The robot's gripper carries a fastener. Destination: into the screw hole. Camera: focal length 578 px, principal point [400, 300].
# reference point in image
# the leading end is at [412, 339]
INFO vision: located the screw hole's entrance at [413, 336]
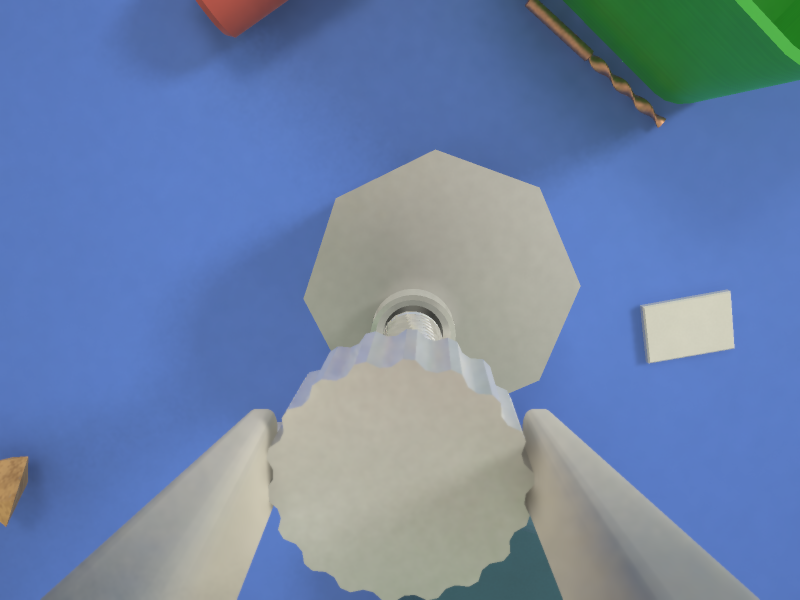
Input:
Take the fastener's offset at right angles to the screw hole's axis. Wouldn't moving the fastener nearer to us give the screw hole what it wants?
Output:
No

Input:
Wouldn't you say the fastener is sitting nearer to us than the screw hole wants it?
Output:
Yes

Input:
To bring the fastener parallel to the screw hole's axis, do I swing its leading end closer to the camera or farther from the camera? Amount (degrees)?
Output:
0 degrees

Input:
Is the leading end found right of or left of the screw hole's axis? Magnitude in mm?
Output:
0 mm

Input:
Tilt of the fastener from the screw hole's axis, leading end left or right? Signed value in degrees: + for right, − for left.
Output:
1

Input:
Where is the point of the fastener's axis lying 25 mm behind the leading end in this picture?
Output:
[409, 373]

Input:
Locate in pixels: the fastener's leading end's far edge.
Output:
[412, 365]

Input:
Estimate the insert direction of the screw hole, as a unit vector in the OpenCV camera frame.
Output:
[0.02, -0.23, 0.97]

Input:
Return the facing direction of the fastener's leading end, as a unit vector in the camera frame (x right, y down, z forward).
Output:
[0.05, -0.23, 0.97]

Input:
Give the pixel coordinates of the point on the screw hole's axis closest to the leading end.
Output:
[413, 348]

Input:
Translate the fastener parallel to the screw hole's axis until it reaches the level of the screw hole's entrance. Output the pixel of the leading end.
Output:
[412, 328]
